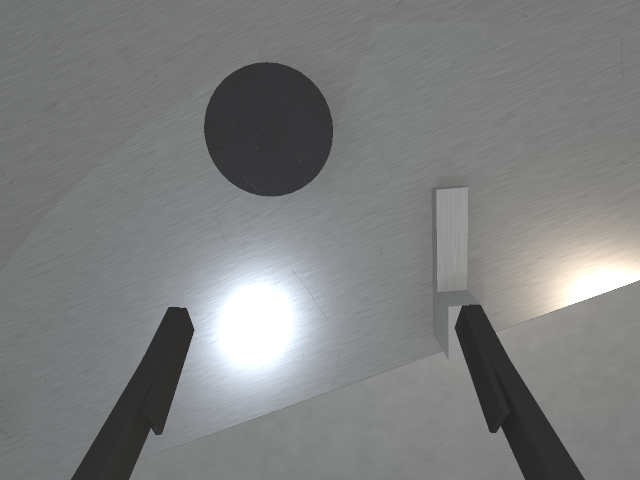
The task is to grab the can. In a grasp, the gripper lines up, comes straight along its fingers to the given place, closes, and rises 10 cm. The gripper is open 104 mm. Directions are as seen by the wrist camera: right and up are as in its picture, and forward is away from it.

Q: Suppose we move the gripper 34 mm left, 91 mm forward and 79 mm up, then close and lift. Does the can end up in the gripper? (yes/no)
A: yes

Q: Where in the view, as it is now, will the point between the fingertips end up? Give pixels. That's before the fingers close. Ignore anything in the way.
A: [269, 161]

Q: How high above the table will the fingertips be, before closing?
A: 92 mm
